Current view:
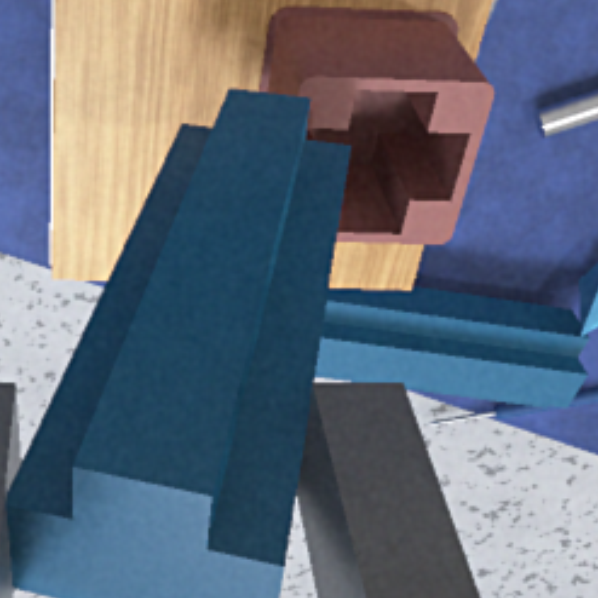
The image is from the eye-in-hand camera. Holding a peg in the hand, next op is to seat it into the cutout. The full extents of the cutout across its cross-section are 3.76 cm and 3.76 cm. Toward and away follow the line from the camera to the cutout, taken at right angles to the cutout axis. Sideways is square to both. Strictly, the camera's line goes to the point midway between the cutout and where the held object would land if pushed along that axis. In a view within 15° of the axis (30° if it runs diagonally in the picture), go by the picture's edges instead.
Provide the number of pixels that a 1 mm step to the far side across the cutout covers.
3.6
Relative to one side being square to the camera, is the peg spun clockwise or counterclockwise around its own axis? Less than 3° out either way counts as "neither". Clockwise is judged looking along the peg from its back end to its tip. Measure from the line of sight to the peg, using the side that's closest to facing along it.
counterclockwise
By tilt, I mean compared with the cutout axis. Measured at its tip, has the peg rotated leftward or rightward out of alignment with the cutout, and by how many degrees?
Rightward, 14°
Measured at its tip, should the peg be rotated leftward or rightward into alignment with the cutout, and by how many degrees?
Leftward, 14°
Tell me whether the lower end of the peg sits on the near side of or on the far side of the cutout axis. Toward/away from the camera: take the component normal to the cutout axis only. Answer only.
near side
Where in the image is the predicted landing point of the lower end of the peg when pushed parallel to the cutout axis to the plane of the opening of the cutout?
[257, 153]
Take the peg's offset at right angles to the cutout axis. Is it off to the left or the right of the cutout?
left
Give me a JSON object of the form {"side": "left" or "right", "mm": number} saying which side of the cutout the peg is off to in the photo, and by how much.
{"side": "left", "mm": 24.9}
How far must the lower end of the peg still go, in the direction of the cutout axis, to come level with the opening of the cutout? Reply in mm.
6.9 mm
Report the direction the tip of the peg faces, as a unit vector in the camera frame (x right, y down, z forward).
[0.26, -0.56, 0.79]
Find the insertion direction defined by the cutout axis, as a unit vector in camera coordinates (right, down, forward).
[-0.01, -0.59, 0.80]
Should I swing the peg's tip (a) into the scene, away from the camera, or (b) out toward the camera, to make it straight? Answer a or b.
b
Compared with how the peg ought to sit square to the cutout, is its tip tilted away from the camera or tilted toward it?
Away from the camera
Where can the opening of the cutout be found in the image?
[379, 165]
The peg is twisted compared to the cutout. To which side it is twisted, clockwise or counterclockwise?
Counterclockwise
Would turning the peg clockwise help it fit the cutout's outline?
Yes.
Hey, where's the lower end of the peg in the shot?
[261, 169]
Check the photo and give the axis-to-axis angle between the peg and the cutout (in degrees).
16
